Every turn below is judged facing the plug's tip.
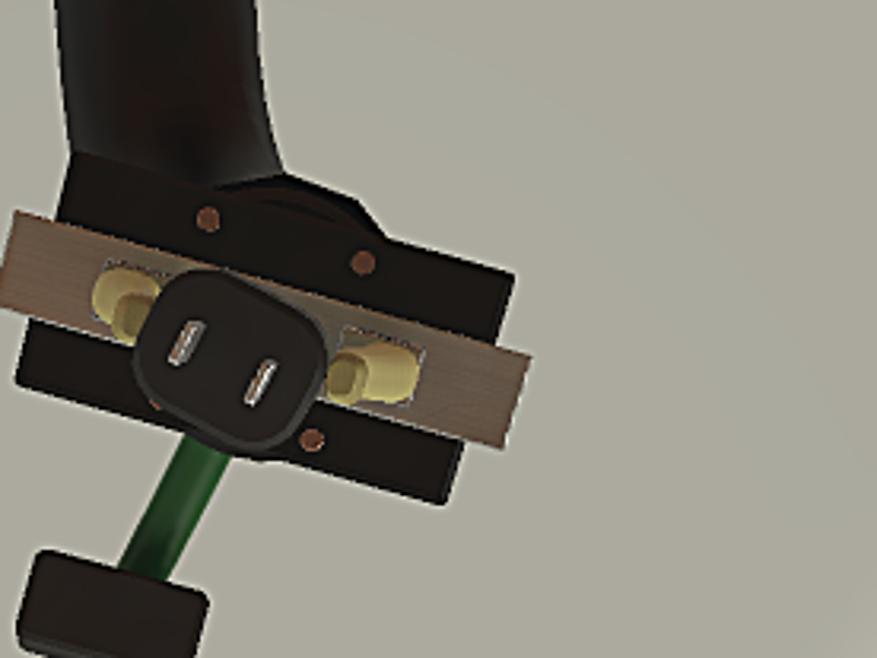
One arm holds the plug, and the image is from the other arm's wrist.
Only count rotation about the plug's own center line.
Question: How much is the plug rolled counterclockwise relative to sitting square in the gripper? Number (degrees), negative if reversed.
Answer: -12.1
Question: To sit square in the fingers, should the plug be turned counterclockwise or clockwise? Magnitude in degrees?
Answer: counterclockwise, 12.1°
